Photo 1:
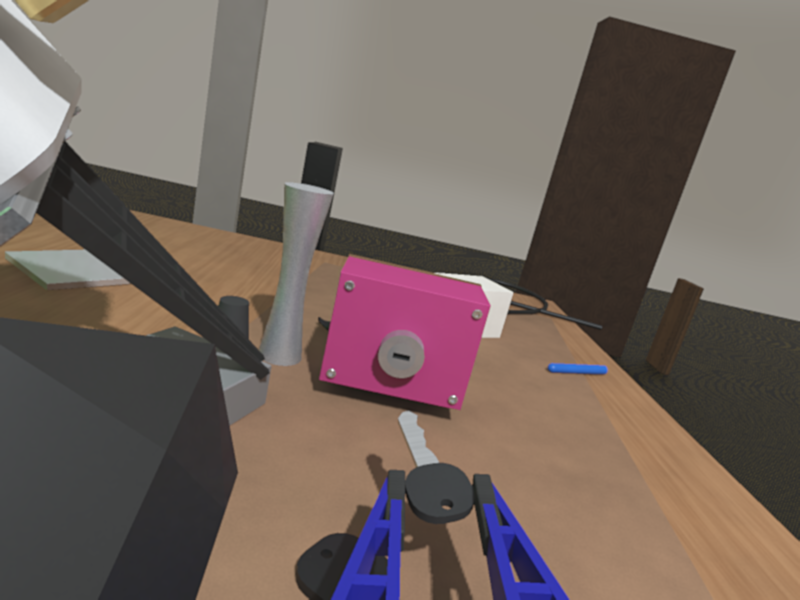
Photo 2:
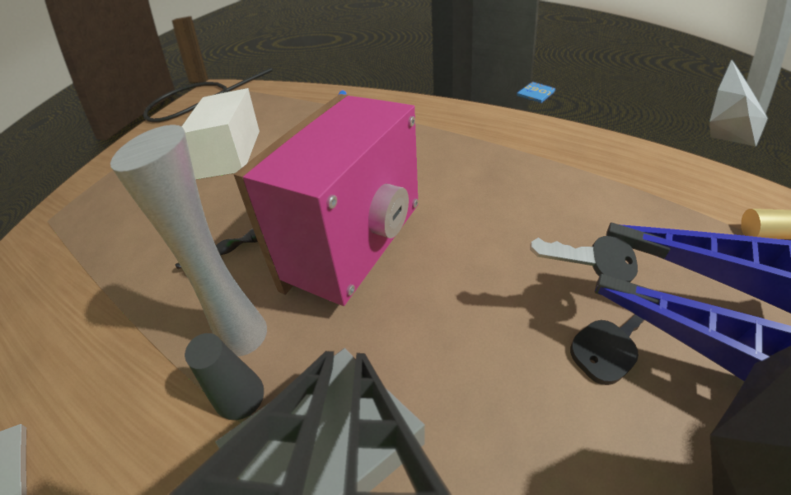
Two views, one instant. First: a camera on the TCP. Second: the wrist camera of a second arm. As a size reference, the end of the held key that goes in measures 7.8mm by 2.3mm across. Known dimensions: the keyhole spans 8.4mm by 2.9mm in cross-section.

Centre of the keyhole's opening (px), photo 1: [401, 356]
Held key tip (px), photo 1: [405, 413]
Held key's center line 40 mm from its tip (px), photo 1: [441, 496]
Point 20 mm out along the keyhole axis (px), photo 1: [400, 374]
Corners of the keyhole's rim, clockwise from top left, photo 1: [393, 352], [410, 356], [409, 361], [392, 357]
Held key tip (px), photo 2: [530, 245]
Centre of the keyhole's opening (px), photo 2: [397, 213]
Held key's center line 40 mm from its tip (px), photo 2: [618, 260]
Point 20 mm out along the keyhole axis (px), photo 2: [440, 225]
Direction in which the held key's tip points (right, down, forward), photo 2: [-0.99, -0.15, 0.03]
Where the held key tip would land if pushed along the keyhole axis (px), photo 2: [399, 207]
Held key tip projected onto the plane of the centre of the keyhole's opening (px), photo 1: [406, 355]
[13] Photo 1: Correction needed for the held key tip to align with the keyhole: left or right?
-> Left
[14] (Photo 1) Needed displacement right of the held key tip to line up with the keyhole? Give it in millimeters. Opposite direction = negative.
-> -2.5
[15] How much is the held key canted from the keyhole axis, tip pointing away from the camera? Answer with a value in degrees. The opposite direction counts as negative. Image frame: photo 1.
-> -13
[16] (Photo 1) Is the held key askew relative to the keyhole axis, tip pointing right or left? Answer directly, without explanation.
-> Left
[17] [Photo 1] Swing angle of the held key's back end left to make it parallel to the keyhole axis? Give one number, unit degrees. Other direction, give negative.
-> 17
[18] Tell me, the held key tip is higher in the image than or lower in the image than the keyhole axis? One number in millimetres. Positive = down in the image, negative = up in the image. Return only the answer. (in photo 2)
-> -2.5
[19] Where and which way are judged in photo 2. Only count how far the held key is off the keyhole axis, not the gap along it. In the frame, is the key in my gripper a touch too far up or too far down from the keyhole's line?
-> up
